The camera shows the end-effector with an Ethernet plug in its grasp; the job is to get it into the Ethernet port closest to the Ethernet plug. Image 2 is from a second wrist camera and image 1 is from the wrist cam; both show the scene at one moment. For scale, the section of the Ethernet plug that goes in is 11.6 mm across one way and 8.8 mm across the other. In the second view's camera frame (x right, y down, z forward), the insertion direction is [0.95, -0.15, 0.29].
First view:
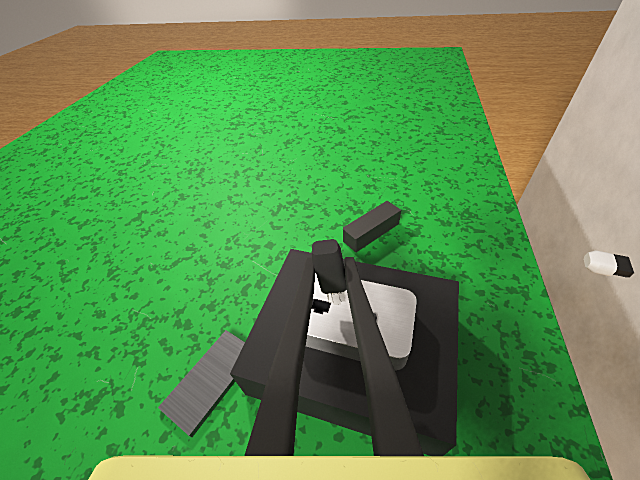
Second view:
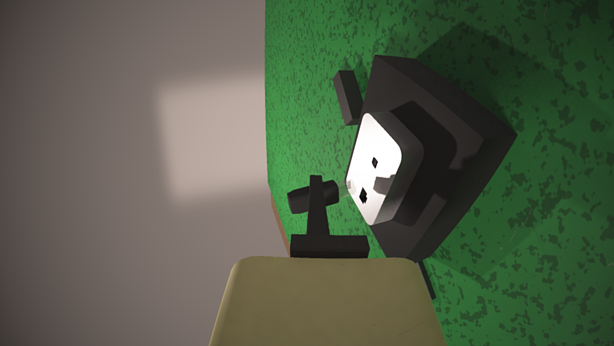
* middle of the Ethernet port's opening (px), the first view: (320, 305)
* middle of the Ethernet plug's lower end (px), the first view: (337, 298)
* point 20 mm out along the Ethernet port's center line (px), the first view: (318, 290)
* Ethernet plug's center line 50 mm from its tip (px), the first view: (325, 250)
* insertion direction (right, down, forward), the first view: [0.06, 0.68, 0.73]
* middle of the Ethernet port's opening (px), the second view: (362, 195)
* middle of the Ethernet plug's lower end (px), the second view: (353, 186)
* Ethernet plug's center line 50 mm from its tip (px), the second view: (293, 202)
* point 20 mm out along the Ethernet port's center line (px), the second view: (341, 200)
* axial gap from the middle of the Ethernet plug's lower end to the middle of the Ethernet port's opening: 1.2 cm
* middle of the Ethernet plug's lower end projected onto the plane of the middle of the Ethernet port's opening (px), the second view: (365, 183)
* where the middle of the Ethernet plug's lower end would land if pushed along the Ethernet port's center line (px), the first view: (337, 307)
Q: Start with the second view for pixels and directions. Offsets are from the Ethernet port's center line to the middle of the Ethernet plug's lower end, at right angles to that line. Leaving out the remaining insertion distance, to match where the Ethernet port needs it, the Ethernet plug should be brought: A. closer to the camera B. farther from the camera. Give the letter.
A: B
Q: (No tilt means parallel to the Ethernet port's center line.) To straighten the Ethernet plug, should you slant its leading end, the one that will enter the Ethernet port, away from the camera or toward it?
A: away
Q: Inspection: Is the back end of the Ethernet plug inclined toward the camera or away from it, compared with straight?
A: The back end is inclined 5° away from the camera.
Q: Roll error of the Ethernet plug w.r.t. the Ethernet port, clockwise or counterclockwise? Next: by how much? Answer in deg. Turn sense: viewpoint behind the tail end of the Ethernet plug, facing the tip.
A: counterclockwise, 17°
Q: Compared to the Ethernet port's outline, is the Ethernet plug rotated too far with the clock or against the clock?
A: against
